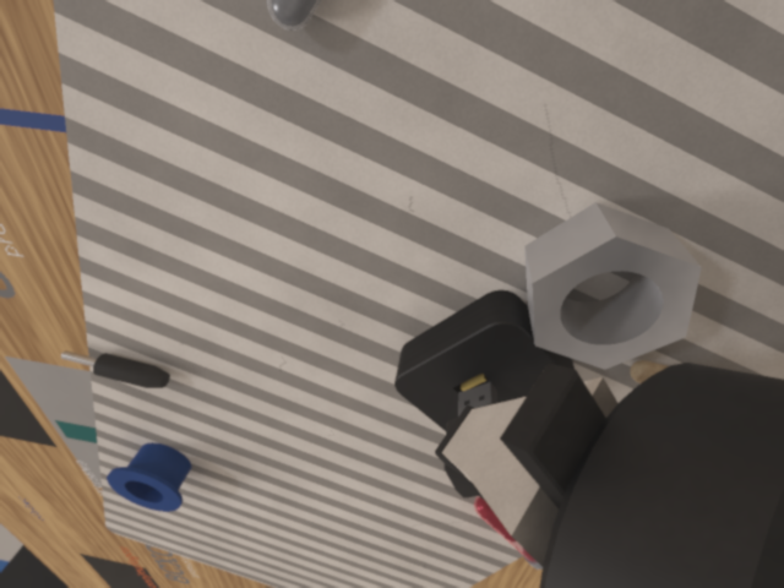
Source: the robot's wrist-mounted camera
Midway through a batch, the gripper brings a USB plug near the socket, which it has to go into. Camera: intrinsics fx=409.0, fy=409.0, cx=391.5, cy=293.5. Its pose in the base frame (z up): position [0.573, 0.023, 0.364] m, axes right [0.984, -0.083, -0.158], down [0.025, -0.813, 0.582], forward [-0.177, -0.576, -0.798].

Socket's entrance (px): x=471, y=385
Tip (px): x=477, y=391
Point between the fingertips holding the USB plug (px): x=469, y=448
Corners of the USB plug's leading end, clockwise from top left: x=458, y=392, x=490, y=381, x=497, y=389, x=465, y=400
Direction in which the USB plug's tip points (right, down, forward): [0.16, -0.58, 0.80]
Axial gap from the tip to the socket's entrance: 2.3 mm
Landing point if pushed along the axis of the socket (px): x=477, y=385
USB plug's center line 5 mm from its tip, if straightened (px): x=477, y=403

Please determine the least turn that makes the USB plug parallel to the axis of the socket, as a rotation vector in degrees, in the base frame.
[0, 0, 0]

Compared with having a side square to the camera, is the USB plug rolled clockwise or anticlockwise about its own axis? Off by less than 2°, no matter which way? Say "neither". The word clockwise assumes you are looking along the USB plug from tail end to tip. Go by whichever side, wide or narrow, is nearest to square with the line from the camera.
Anticlockwise

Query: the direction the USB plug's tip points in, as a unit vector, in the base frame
[0.00, 0.00, -1.00]

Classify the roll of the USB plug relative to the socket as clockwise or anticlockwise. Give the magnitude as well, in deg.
Clockwise, 9°

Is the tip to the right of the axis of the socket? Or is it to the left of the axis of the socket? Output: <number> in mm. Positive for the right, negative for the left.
1.9

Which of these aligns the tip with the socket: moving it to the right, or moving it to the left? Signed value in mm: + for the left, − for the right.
1.9

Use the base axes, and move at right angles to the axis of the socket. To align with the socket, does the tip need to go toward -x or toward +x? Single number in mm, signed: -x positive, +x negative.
1.9

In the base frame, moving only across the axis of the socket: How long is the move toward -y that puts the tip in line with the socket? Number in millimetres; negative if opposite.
-0.1

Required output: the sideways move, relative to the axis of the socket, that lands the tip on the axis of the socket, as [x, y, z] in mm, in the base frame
[-1.9, 0.1, 0.0]
